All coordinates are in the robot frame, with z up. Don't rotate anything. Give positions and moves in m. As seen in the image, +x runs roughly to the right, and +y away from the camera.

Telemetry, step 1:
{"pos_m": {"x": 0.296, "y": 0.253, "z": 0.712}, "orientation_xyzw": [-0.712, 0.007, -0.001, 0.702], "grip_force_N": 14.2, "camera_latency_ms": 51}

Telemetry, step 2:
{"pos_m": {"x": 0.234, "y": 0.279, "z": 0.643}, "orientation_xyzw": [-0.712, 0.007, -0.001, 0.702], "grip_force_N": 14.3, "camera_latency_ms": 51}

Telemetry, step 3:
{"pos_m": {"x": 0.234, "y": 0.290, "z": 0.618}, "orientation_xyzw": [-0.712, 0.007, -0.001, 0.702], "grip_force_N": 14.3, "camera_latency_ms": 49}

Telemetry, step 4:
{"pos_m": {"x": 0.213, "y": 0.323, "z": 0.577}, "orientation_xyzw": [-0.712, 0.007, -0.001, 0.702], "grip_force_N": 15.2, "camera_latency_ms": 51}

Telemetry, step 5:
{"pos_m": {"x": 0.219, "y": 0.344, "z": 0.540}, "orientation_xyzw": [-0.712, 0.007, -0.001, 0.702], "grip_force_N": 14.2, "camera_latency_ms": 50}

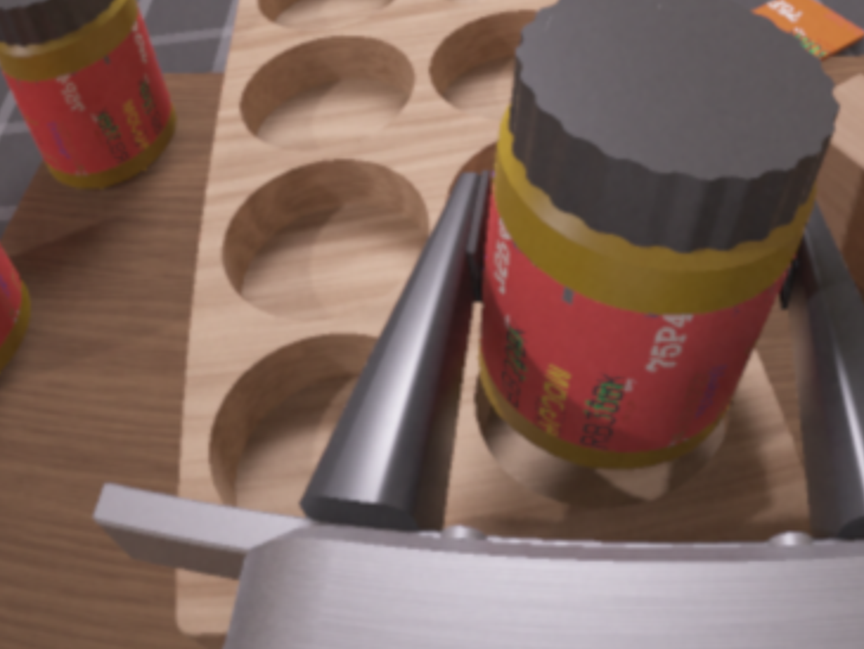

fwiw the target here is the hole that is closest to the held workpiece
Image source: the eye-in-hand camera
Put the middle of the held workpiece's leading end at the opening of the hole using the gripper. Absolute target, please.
{"x": 0.218, "y": 0.343, "z": 0.533}
